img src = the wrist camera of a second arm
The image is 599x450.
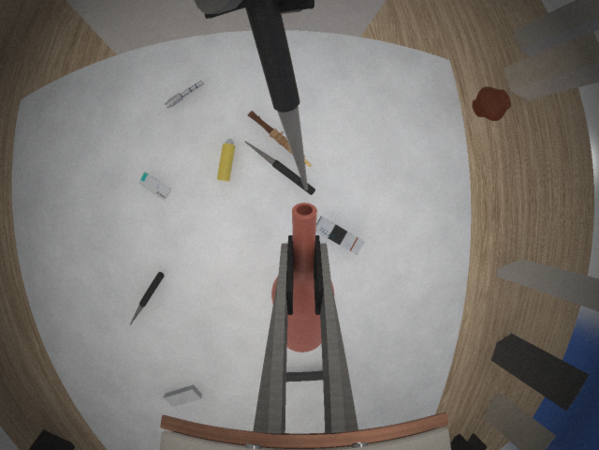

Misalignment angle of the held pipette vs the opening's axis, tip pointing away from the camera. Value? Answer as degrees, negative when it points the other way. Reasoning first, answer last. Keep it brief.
If it were straight, the held pipette would be seen about 56° from end-on
It's seen about 44° from end-on
Its rear end leans 56 - 44 = 12° toward the camera, so its tip points away from the camera
Answer: 12
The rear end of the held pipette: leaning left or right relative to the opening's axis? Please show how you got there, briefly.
Tip at (306, 189)
50 mm back along its center line: (280, 79)
If it were straight, that would be at (308, 69)
The difference has a component of 26.0 px left
At about 3.16 px/mm, that's 26.0 / 3.16 = 8.2 mm
Its rear end leans asin(8.2 / 50) = 9° that way, so its tip points right
Answer: Left
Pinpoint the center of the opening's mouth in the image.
(304, 209)
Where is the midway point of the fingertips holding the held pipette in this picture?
(256, 10)
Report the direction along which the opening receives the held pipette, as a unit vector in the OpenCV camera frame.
[0.00, 0.74, 0.68]
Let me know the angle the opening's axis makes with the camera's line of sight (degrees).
51
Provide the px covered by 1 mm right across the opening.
2.2
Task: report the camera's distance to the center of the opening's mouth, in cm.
11.1 cm
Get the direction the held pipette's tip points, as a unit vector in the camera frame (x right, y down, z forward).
[0.17, 0.56, 0.81]
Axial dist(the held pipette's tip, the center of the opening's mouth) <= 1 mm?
No
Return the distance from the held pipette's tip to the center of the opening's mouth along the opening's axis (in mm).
10.4
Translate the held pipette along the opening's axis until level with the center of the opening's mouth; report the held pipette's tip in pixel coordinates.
(305, 208)
